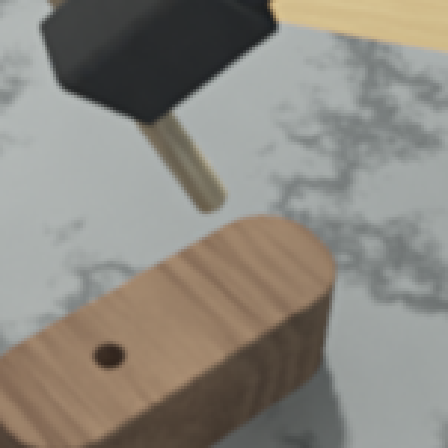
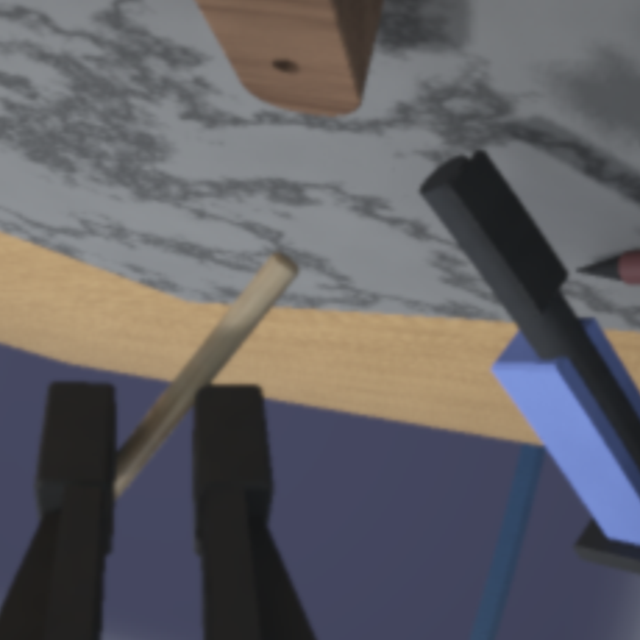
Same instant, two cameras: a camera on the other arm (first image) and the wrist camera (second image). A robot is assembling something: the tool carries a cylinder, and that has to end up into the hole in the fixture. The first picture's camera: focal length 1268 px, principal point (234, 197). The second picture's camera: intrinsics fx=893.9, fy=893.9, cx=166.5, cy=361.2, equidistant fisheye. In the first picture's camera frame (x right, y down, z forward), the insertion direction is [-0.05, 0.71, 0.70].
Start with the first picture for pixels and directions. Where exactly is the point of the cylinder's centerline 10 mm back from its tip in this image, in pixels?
(168, 137)
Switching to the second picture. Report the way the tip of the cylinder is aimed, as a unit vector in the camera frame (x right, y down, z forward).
[0.56, -0.73, -0.39]
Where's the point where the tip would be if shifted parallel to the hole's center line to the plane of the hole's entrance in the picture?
(340, 44)
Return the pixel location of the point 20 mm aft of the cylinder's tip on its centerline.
(194, 379)
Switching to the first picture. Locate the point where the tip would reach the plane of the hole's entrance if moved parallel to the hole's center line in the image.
(206, 366)
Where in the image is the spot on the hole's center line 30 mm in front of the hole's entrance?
(103, 191)
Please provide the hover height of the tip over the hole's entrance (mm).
29.9 mm
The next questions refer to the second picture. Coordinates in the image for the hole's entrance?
(286, 66)
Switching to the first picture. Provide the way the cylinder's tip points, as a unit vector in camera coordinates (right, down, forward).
[0.50, 0.72, 0.47]
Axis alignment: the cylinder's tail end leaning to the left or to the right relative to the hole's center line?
left
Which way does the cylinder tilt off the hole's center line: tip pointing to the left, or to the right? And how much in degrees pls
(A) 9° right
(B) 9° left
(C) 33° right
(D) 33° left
C
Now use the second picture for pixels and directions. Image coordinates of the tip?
(288, 260)
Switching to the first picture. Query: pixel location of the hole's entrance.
(109, 355)
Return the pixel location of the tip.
(215, 203)
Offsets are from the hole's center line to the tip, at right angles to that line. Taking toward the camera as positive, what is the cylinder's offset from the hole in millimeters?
1.7 mm
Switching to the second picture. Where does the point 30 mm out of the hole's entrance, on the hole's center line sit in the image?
(235, 265)
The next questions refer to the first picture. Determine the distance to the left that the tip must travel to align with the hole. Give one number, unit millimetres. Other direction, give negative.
12.6
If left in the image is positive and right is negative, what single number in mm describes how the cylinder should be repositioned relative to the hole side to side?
+12.6 mm
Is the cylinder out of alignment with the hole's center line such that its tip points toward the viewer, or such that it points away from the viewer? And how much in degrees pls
toward, 13°
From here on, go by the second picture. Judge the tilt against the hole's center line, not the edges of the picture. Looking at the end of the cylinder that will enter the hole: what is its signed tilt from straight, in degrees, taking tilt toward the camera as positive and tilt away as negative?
27°
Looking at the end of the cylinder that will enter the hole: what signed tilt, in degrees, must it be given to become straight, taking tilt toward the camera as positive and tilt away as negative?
-27°
